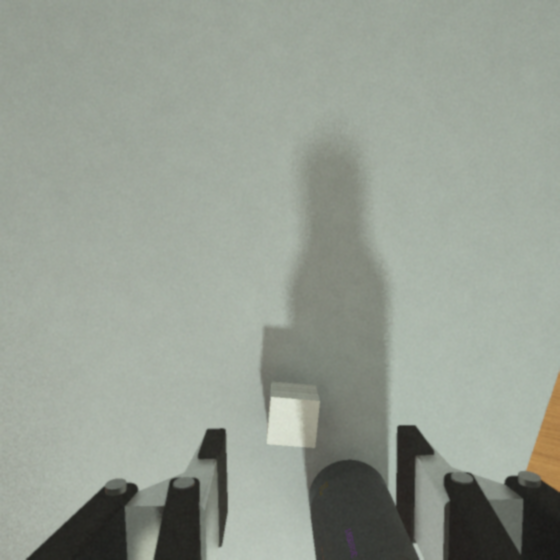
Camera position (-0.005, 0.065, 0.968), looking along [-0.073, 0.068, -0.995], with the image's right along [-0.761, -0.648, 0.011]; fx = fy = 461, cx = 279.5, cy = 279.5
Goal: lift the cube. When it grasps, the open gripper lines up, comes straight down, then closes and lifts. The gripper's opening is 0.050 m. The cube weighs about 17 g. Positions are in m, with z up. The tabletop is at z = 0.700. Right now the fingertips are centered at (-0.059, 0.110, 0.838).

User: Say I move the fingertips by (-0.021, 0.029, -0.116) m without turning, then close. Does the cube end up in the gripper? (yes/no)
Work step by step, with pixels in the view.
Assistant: Open fingertips: (244, 424) and (334, 422)
Their height above the table: 0.022 m
Way in: clear.
The fingers overlap it by 0.005 m from their tips.
Width at the pads: 0.028 m
Once gripped, the pads press on it head-on.
Weight: about 17 g
Center of mass: (292, 413), 0.003 m horizontally from the middle of where it's gripped
The pads can hold that.
Answer: yes
